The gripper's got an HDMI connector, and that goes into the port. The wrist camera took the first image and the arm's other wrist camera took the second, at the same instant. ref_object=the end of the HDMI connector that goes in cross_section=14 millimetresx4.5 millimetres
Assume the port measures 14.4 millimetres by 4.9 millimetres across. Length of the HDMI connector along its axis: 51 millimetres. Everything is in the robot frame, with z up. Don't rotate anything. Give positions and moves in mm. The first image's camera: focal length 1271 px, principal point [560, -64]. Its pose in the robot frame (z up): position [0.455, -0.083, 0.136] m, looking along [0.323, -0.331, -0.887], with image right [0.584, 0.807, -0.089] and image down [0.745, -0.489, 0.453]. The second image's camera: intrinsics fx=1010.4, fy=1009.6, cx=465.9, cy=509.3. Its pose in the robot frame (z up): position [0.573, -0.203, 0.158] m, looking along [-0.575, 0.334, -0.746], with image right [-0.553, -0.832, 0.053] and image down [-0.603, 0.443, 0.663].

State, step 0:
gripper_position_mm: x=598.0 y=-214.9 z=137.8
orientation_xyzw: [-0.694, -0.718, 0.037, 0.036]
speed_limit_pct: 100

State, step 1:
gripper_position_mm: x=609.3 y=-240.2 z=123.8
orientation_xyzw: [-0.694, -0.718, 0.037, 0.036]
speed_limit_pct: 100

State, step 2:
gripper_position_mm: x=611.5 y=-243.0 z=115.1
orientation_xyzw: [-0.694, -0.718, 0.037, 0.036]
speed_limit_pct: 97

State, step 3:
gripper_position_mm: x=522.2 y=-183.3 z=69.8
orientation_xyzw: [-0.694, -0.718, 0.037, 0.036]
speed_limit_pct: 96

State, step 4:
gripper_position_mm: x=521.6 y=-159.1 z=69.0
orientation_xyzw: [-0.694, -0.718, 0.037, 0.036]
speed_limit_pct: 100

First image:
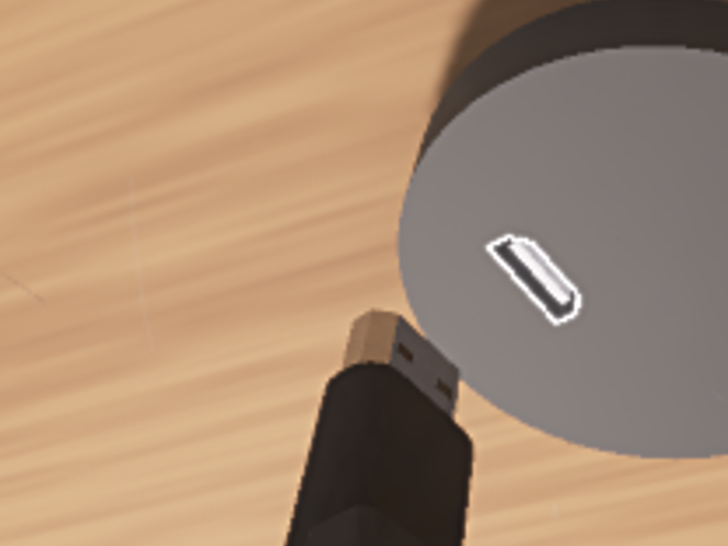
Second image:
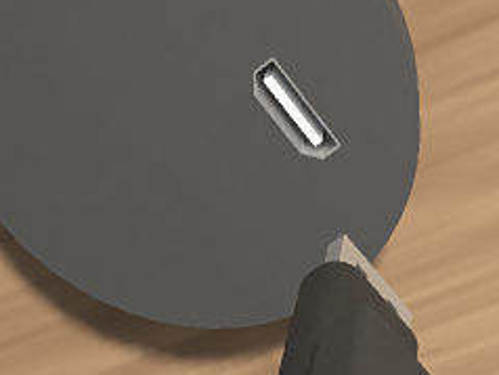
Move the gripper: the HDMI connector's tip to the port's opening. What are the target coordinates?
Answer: x=537.8 y=-157.8 z=43.3
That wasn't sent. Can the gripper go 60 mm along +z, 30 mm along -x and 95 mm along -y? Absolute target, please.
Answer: x=491.6 y=-254.1 z=129.0
